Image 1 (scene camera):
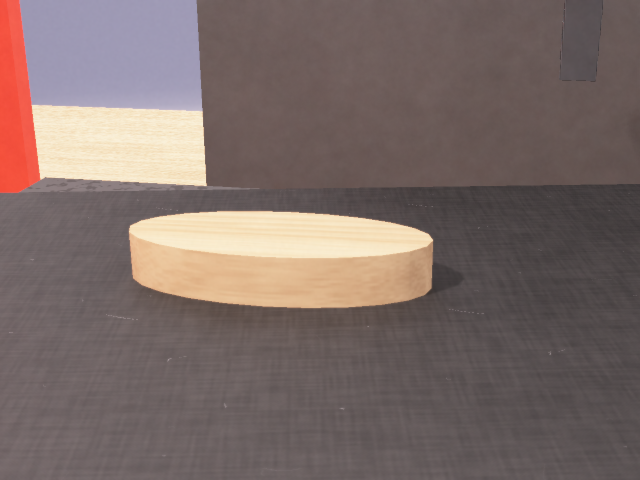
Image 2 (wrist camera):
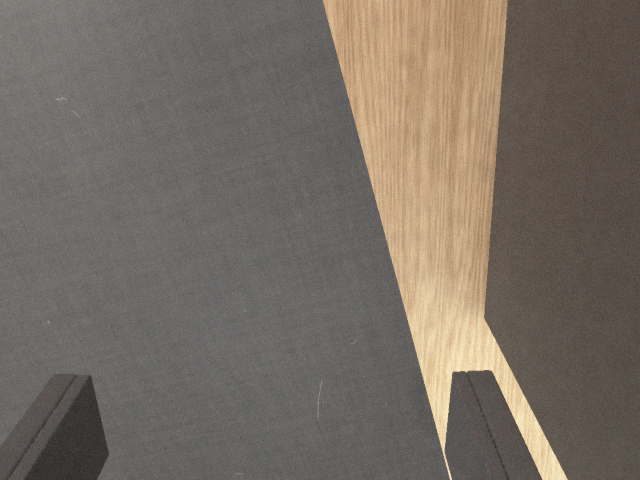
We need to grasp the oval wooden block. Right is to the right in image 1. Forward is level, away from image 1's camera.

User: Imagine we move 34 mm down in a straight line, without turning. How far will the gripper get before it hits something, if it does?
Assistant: All the way
